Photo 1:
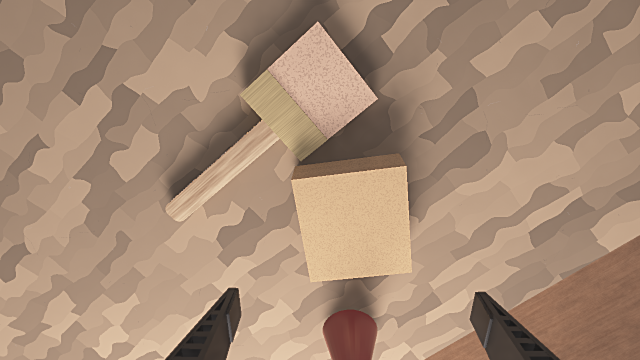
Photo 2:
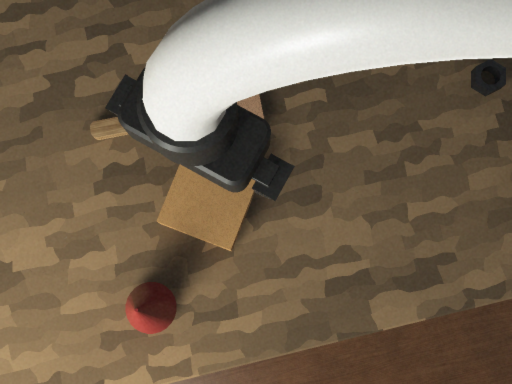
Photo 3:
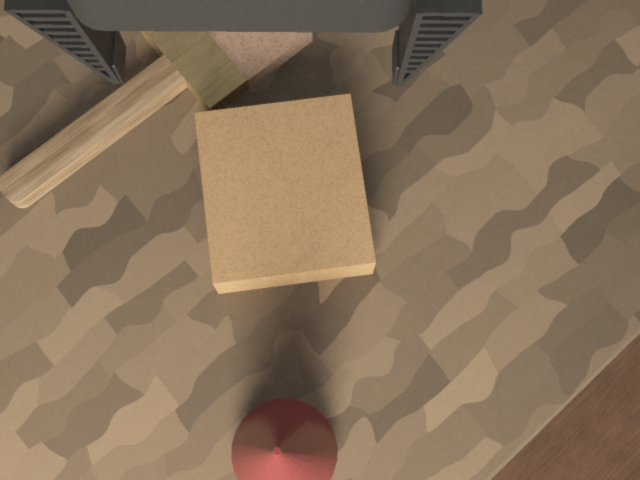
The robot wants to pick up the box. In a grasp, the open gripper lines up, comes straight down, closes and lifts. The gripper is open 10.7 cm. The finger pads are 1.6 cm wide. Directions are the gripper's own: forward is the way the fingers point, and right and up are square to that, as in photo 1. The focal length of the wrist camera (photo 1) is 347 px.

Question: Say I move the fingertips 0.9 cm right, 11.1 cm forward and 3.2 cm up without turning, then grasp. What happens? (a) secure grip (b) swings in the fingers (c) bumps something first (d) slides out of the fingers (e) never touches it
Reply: d
